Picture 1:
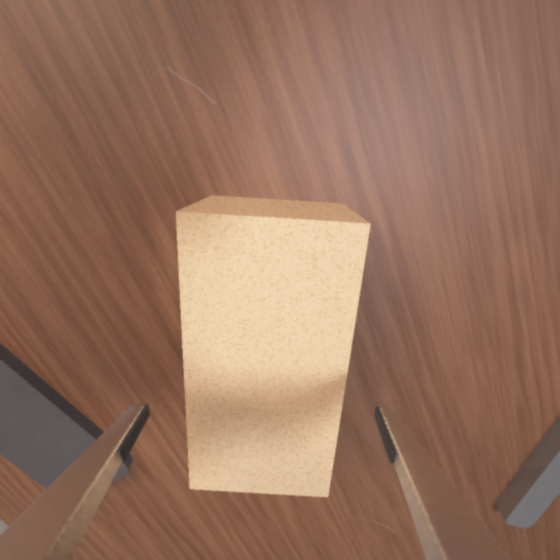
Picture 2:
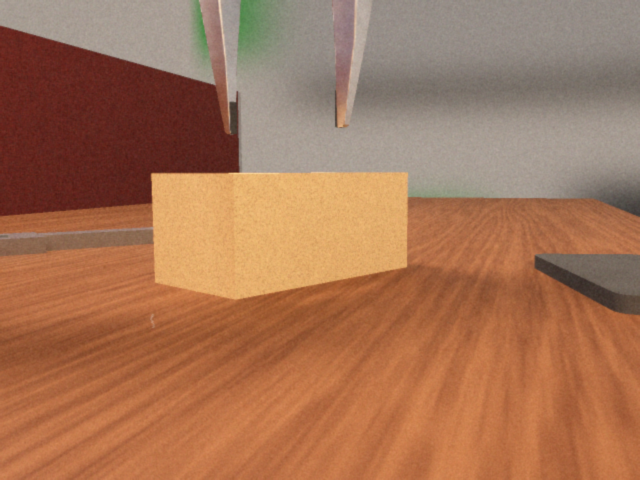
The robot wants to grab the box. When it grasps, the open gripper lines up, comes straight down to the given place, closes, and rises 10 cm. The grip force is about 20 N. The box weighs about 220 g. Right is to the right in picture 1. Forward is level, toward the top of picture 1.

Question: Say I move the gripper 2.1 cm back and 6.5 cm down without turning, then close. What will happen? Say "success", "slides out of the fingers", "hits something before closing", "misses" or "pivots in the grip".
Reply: success

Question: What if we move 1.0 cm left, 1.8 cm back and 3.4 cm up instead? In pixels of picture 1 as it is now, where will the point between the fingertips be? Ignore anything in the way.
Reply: (224, 524)

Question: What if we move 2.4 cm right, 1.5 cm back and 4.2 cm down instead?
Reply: (311, 377)

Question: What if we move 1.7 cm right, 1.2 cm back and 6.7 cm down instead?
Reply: (296, 348)

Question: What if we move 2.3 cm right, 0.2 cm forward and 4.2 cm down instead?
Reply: (309, 351)
